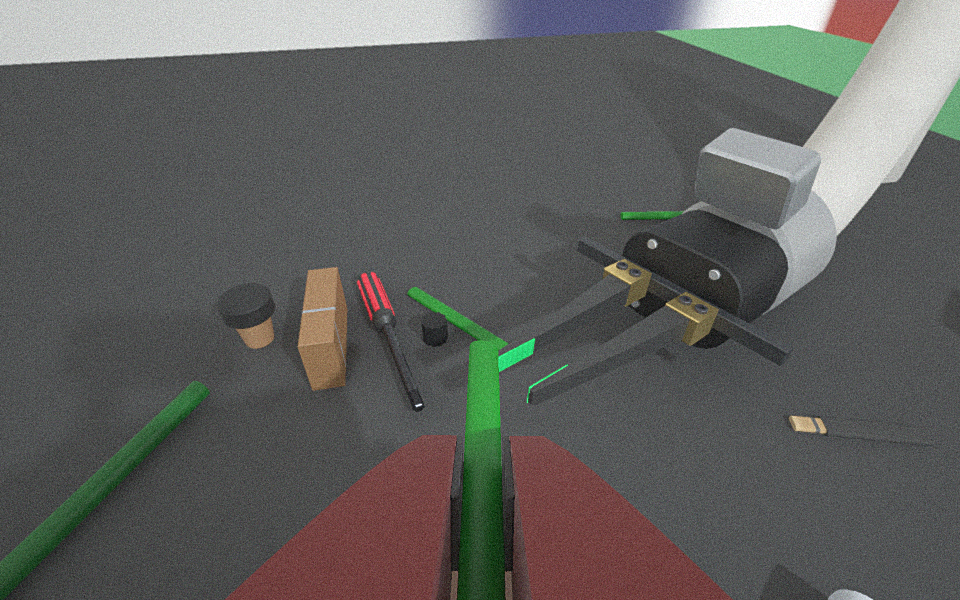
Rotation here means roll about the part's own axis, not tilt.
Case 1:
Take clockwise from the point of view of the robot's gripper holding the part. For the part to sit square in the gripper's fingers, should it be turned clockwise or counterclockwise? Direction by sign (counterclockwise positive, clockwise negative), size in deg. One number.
17
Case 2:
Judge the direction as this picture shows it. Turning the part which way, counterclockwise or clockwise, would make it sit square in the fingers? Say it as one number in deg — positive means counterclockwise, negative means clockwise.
17
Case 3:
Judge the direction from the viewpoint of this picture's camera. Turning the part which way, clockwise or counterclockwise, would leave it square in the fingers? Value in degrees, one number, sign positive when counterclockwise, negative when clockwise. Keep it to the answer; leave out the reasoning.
17
